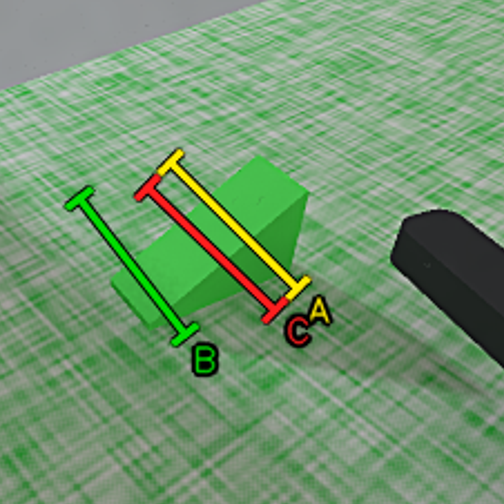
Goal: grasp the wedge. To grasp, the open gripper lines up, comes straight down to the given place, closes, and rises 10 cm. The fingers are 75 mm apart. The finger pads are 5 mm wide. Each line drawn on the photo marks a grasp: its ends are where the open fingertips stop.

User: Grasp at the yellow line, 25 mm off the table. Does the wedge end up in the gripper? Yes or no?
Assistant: No
